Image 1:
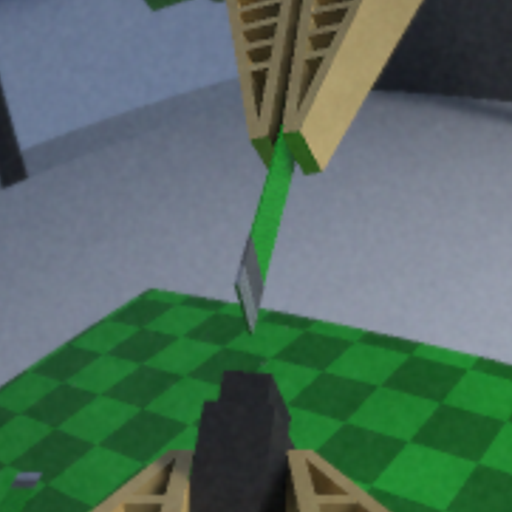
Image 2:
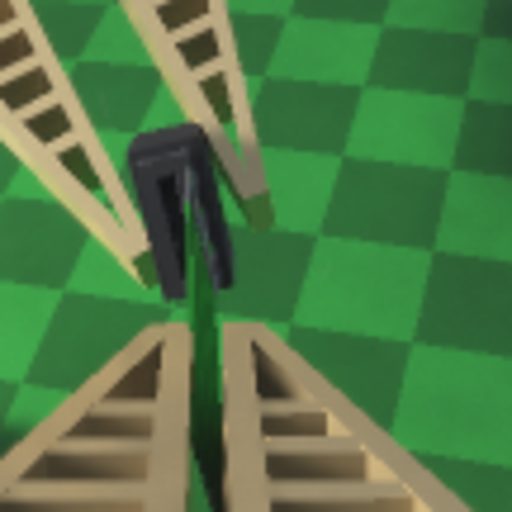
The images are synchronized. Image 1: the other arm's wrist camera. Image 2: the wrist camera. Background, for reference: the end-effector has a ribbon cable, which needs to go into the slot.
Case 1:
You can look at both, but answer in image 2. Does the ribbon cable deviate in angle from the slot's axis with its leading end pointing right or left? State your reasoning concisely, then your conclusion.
Leading end at (199, 215)
50 mm back along its center line: (209, 455)
If it were straight, that would be at (182, 337)
The difference has a component of 25.5 px right
At about 12.64 px/mm, that's 25.5 / 12.64 = 2.0 mm
Its back end leans asin(2.0 / 50) = 2° that way, so its leading end points left
=> left
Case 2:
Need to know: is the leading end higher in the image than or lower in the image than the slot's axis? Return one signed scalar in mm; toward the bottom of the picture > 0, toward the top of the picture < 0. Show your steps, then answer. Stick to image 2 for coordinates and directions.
Leading end at (199, 215), slot at (178, 227)
Gap along the axis ≈ 12.2 mm
Pushed straight in, it lands at (201, 197)
Its miss has a component of 30.5 px toward the top of the picture
Scale that way ≈ 7.7 px/mm
Offset = 30.5 / 7.7 = 4.0 mm
=> -4.0
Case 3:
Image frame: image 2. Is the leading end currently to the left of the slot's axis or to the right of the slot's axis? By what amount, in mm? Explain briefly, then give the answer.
Leading end at (199, 215), slot at (178, 227)
Gap along the axis ≈ 12.2 mm
Pushed straight in, it lands at (201, 197)
Its miss has a component of 22.9 px right
Scale that way ≈ 7.85 px/mm
Offset = 22.9 / 7.85 = 2.9 mm
=> right, 2.9 mm
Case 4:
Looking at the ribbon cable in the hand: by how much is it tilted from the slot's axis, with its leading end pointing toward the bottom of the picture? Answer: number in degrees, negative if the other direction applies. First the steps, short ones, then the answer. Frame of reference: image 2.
Leading end at (199, 215)
50 mm back along its center line: (209, 455)
If it were straight, that would be at (182, 337)
The difference has a component of 123.4 px toward the bottom of the picture
At about 11.91 px/mm, that's 123.4 / 11.91 = 10.4 mm
Its back end leans asin(10.4 / 50) = 12° that way, so its leading end points toward the top of the picture
=> -12
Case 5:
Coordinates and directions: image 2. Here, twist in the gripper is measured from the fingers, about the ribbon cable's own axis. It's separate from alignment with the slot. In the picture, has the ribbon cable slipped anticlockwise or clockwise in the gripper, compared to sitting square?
anticlockwise
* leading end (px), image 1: (243, 310)
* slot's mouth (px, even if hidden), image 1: (259, 395)
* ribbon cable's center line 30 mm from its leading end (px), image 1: (278, 181)
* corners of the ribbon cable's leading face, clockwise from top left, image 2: (184, 169), (189, 168), (213, 259), (208, 260)
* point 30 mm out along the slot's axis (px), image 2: (166, 285)
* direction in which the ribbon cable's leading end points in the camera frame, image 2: [-0.03, -0.49, 0.87]
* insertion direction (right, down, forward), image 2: [0.01, -0.30, 0.95]
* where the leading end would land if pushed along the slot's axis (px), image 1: (230, 385)
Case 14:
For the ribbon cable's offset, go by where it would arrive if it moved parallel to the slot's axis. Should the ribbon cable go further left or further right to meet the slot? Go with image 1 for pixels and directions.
right
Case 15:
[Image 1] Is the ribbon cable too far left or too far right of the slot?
left
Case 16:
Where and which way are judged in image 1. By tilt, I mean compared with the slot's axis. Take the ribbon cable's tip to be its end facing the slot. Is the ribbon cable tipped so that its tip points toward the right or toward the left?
Its tip points toward the left.
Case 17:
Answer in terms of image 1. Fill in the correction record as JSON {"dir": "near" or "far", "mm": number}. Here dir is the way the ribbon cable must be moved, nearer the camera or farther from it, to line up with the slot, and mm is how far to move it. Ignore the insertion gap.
{"dir": "far", "mm": 2.1}
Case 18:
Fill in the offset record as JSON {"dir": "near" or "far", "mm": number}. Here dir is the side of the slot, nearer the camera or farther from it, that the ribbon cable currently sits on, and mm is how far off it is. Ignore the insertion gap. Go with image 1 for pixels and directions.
{"dir": "near", "mm": 2.1}
